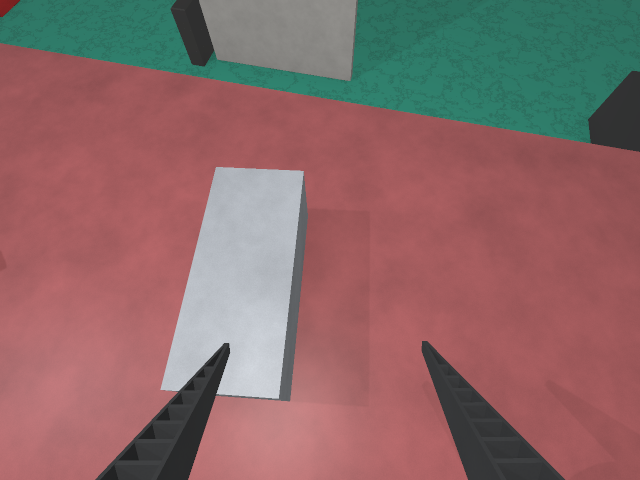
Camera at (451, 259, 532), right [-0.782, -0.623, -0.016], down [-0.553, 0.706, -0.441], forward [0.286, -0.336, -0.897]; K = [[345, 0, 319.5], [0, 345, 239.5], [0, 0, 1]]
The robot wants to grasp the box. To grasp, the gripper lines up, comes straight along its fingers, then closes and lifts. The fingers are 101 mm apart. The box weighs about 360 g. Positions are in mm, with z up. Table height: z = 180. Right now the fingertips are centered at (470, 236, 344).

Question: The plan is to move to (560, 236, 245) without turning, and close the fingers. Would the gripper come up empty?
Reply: No

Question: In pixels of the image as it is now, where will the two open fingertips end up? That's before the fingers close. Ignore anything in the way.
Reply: (184, 298) and (301, 297)
